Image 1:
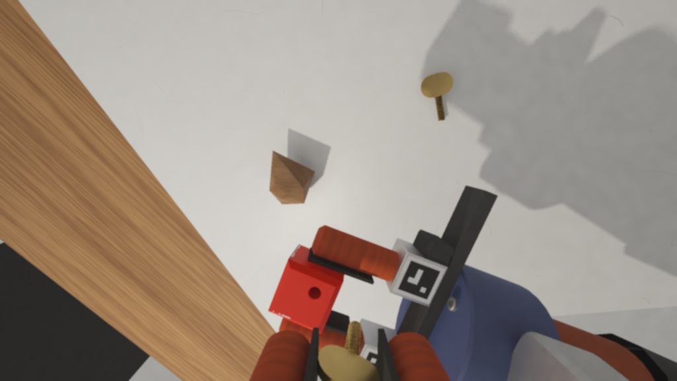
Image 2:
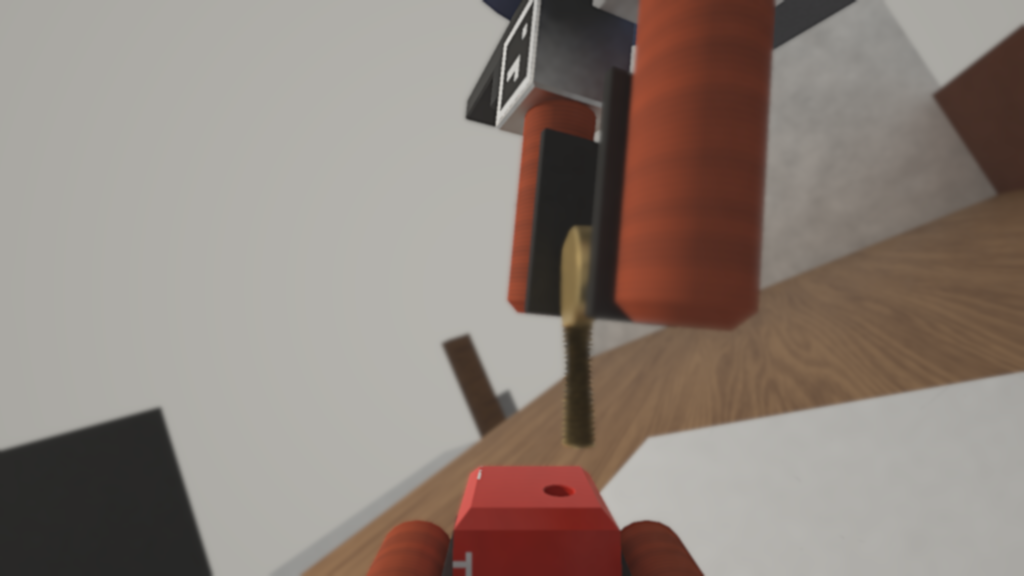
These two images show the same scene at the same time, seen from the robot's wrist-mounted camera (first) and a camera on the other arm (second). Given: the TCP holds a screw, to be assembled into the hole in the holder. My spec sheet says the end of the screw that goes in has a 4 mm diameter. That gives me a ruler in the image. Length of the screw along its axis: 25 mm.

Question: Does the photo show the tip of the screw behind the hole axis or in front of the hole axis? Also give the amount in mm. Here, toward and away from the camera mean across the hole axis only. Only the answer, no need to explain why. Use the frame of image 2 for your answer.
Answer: In front, 15.0 mm
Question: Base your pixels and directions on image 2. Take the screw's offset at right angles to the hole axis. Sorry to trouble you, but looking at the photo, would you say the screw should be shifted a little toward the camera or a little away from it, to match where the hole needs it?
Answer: away
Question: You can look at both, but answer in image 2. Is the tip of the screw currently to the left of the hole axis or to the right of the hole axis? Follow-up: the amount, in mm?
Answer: Right, 2.7 mm
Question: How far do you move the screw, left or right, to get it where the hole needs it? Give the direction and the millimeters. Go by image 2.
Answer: 2.7 mm left
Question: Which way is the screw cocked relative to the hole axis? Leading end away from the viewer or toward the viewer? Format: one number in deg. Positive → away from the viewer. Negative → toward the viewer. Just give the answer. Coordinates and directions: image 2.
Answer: -4
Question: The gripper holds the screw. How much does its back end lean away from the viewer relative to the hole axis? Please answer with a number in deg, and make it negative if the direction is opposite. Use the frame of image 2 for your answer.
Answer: 4
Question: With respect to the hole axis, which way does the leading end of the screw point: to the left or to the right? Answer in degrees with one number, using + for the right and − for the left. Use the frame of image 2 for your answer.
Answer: 0
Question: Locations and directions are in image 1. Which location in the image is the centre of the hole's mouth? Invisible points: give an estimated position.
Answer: [314, 293]
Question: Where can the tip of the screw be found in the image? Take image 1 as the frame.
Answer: [355, 326]
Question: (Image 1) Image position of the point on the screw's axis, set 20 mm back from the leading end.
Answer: [348, 373]
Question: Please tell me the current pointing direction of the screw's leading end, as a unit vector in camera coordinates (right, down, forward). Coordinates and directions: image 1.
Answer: [0.14, -0.06, 0.99]
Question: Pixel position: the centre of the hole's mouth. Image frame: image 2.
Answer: [558, 490]
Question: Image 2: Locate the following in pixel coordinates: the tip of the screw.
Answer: [578, 445]
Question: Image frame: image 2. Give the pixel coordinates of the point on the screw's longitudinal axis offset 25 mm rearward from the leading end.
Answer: [576, 239]
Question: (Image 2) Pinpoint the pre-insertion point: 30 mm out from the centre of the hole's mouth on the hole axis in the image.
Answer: [556, 291]
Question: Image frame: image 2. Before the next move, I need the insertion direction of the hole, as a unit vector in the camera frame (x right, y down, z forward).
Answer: [0.00, 0.99, -0.11]
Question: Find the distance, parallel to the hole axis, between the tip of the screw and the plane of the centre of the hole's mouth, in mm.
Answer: 10.5 mm
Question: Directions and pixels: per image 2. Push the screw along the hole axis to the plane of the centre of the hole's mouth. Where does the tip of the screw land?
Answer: [580, 541]
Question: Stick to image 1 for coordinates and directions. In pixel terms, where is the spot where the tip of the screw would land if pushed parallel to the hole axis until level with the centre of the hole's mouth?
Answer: [355, 308]
